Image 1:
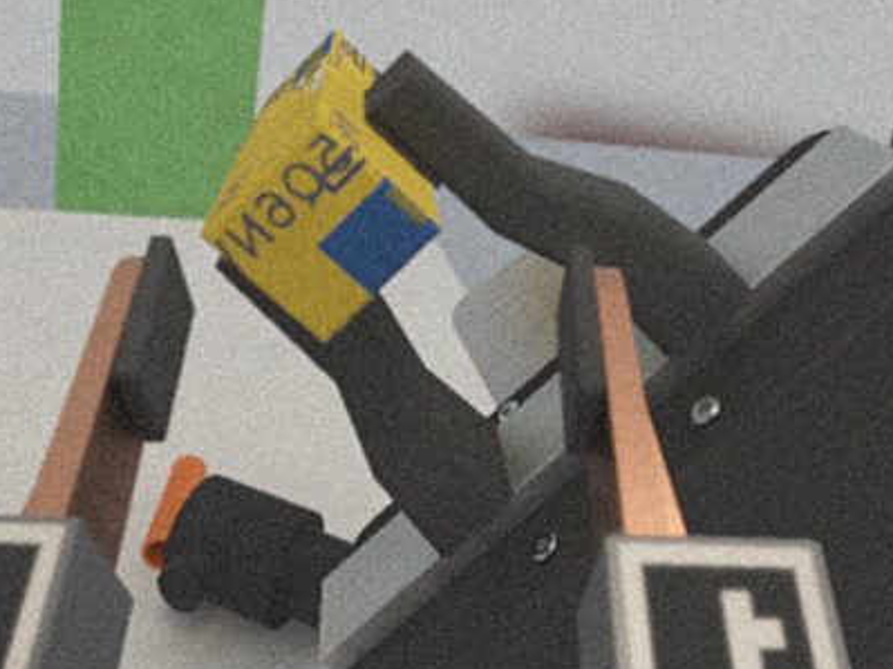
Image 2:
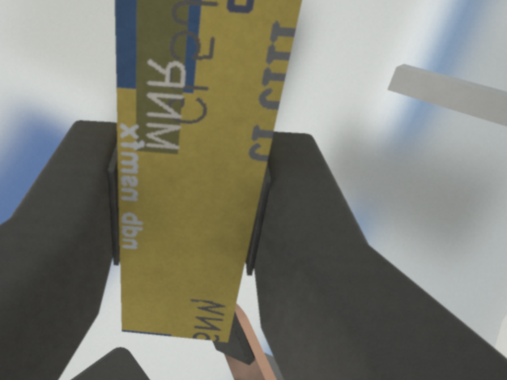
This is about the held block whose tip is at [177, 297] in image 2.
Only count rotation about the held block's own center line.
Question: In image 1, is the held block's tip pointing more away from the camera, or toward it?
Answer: Toward
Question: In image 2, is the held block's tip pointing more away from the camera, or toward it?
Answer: Away
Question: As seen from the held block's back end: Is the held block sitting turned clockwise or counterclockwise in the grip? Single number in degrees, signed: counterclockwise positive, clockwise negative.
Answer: 0
